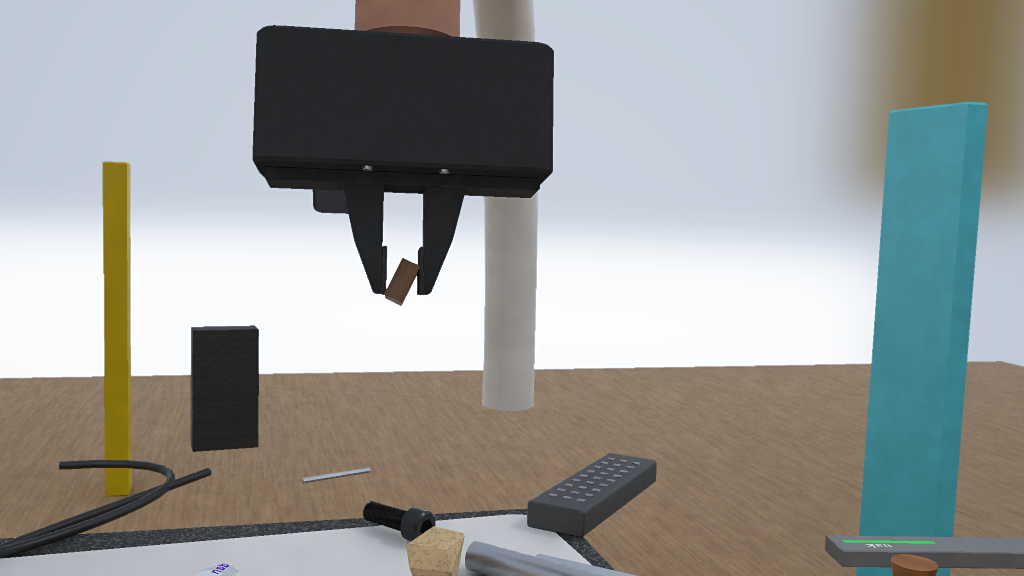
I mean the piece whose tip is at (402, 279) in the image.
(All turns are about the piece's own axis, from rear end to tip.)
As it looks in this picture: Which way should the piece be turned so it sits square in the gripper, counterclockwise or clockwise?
counterclockwise

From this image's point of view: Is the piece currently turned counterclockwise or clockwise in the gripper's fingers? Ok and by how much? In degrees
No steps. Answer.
clockwise, 25°

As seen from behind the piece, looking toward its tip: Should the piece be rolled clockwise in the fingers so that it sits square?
yes
